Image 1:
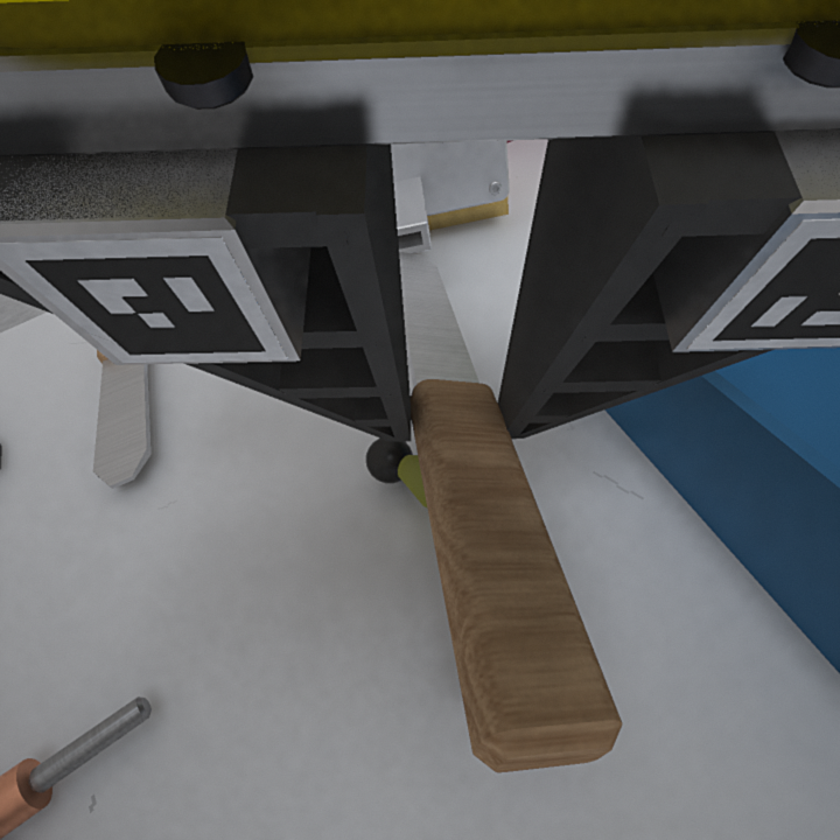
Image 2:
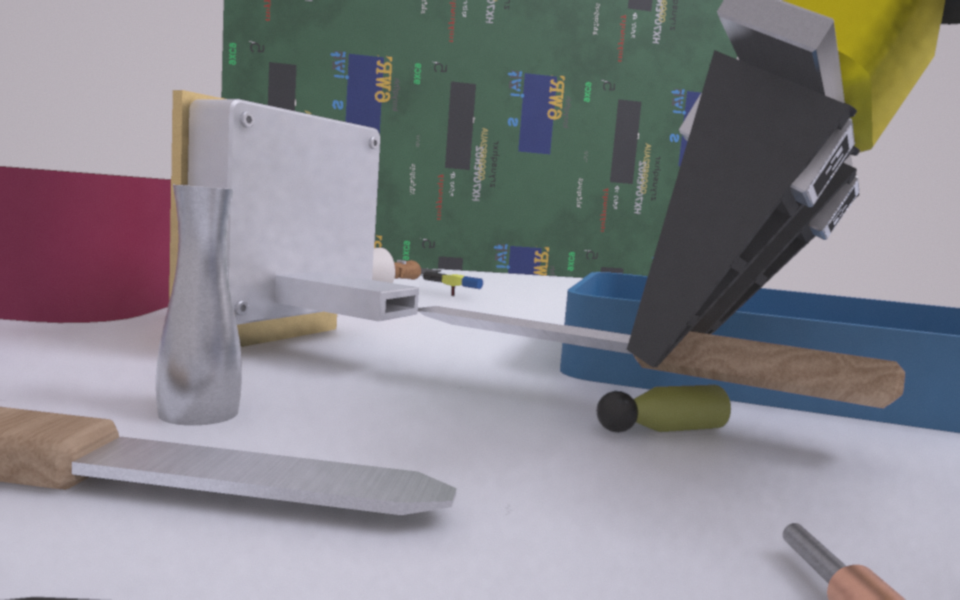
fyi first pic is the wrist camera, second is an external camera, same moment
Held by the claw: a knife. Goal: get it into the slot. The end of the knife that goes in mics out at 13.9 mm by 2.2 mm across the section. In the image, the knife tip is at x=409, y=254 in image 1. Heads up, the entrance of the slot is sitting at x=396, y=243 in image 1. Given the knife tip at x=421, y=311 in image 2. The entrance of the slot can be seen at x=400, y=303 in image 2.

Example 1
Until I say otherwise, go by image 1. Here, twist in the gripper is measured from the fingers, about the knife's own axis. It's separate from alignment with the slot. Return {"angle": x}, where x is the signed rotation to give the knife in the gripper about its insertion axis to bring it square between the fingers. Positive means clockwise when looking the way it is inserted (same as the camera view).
{"angle": -14}
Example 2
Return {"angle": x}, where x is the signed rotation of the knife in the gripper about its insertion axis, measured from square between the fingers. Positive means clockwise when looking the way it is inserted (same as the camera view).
{"angle": 14}
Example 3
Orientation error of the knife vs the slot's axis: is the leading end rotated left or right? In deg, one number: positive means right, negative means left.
-5
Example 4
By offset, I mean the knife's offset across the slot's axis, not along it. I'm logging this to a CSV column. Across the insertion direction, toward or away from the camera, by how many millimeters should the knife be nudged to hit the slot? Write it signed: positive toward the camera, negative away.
1.5
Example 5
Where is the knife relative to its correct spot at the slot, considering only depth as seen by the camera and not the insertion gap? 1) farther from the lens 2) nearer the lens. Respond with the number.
1
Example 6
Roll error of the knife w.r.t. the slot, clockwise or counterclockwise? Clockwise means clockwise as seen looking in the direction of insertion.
clockwise
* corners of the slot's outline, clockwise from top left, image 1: x=370, y=241, x=420, y=231, x=423, y=244, x=373, y=254
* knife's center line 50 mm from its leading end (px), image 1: x=435, y=346
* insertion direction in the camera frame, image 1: [-0.05, -0.68, 0.73]
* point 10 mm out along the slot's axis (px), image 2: x=427, y=308
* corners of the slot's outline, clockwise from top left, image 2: x=385, y=299, x=415, y=295, x=414, y=308, x=385, y=313
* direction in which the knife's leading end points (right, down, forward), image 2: [-0.91, -0.13, 0.38]
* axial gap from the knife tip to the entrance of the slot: 5.6 mm
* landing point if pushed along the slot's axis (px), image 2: x=406, y=309
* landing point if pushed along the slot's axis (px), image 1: x=409, y=247
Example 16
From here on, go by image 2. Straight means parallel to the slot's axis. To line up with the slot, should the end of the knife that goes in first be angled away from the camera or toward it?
away
